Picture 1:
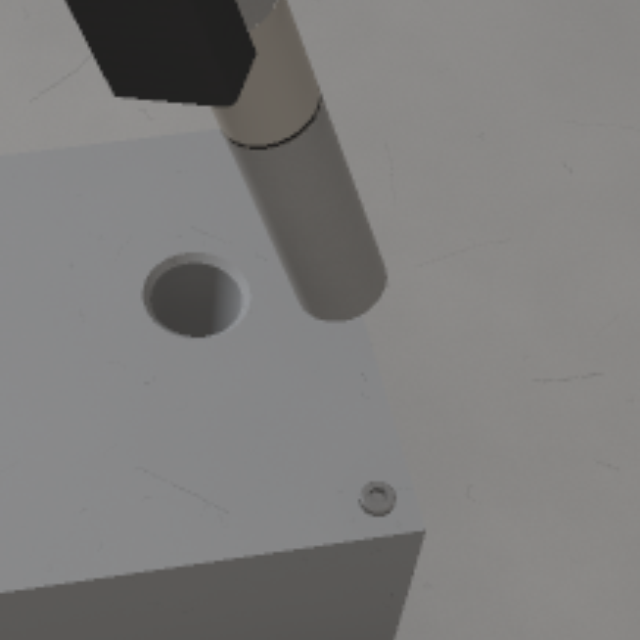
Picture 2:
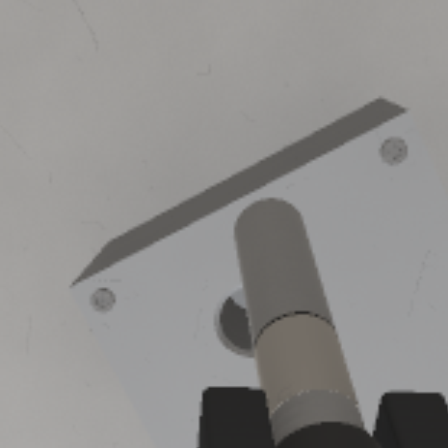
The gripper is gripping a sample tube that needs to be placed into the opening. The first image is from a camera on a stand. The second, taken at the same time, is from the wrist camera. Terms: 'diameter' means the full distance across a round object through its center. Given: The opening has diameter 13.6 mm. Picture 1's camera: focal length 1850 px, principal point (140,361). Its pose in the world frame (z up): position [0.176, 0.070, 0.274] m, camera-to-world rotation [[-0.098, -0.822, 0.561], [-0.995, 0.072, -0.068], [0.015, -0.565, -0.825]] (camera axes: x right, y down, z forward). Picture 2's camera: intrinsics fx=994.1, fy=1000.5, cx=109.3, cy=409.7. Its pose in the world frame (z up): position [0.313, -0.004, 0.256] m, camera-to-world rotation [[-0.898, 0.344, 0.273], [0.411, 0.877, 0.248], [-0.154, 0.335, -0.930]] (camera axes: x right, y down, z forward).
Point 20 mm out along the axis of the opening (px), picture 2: (250,347)
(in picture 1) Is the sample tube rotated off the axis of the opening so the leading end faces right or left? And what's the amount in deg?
19 deg right
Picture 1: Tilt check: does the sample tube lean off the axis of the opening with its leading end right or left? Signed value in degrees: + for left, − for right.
-19
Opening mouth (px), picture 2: (252,320)
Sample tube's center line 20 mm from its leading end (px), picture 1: (307,201)
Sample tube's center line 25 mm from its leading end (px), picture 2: (284,298)
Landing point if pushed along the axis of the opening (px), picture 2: (268,216)
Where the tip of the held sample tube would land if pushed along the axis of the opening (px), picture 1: (332,345)
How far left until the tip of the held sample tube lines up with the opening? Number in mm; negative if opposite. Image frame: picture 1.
20
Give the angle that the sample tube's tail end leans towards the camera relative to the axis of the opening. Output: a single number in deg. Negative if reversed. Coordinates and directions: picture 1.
4
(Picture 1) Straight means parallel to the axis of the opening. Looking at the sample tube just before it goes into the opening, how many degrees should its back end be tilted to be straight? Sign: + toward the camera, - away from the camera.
-4°
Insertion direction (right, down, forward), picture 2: [0.15, -0.34, 0.93]
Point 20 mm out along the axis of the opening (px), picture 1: (202,208)
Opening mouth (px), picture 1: (196,295)
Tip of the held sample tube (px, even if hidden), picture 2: (268,228)
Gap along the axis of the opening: 14 mm
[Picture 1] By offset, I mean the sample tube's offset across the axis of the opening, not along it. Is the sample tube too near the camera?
Yes
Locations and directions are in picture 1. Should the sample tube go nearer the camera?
No
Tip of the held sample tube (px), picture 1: (342,286)
